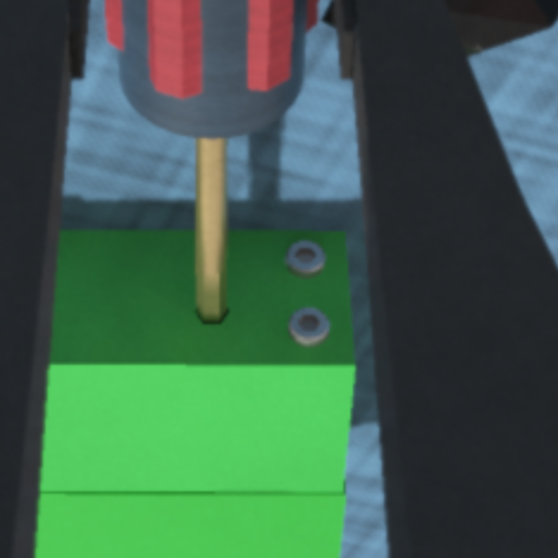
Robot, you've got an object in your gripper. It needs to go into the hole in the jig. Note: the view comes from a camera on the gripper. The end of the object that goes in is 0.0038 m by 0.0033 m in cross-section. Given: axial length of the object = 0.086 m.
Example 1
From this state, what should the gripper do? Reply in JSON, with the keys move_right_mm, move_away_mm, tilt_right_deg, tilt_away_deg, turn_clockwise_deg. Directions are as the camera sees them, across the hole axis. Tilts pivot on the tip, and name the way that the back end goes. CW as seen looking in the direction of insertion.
{"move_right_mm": 0.1, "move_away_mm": 0.1, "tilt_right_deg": 0, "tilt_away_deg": 0, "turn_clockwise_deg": 0}
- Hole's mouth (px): (212, 311)
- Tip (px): (211, 311)
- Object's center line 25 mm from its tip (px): (211, 182)
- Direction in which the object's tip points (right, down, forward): [0.01, 0.75, 0.67]
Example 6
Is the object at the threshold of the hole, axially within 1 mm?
Yes
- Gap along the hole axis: 0 mm
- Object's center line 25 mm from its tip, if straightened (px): (211, 182)
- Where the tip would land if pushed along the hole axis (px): (211, 311)
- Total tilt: 0°
